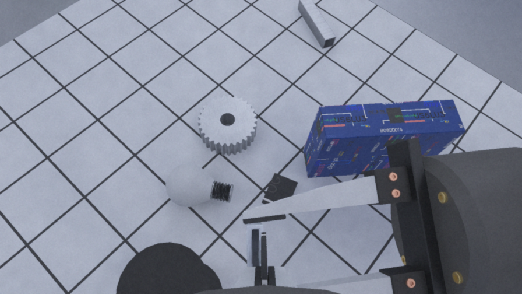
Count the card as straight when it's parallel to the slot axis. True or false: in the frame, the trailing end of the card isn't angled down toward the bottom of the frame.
False
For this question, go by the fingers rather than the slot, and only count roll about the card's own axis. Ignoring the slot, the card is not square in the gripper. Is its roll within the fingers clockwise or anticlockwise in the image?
Anticlockwise
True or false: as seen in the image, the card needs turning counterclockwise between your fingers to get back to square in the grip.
False
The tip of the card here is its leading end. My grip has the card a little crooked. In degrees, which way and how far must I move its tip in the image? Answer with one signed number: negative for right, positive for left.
4°
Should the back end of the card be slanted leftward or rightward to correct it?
It should be slanted rightward.
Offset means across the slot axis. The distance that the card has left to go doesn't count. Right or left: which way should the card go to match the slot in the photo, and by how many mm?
Left, 3.6 mm
